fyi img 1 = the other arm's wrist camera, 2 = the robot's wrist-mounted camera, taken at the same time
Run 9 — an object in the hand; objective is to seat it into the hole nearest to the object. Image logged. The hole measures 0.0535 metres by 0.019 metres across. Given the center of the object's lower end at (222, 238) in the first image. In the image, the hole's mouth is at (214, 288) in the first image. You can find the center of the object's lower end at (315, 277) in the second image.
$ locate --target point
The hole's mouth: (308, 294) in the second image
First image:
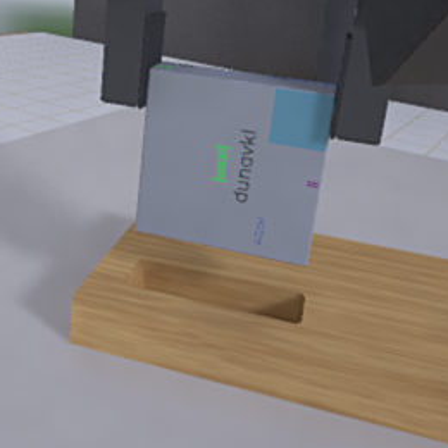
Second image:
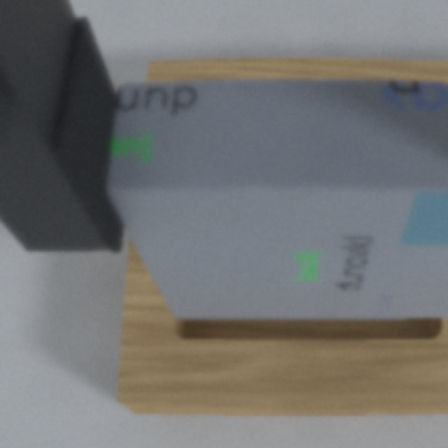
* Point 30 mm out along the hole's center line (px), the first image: (226, 197)
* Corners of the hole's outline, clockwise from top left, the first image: (140, 257), (305, 293), (301, 325), (121, 283)
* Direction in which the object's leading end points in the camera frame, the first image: [-0.09, 0.96, 0.27]
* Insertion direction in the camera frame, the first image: [-0.09, 0.96, 0.27]
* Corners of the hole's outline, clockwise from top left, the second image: (178, 250), (437, 250), (443, 339), (173, 339)
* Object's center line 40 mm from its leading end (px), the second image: (324, 165)
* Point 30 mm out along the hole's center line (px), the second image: (311, 233)
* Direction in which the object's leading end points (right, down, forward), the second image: [0.00, 0.31, 0.95]
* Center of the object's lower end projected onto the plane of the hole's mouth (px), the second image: (312, 309)
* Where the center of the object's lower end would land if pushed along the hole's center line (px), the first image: (215, 294)
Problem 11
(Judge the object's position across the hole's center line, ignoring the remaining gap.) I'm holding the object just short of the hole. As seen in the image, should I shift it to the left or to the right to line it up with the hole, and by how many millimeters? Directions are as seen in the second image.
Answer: To the left, 1 mm
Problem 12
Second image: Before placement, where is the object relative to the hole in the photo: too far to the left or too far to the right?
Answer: It's too far to the right.
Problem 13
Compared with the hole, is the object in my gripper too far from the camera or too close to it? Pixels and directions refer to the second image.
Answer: It's too close to the camera.
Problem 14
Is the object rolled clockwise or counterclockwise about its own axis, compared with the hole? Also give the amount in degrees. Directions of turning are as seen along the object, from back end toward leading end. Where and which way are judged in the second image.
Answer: 0°
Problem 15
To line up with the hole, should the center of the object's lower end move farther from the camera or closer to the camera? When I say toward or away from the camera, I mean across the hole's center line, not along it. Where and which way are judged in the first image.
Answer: Farther
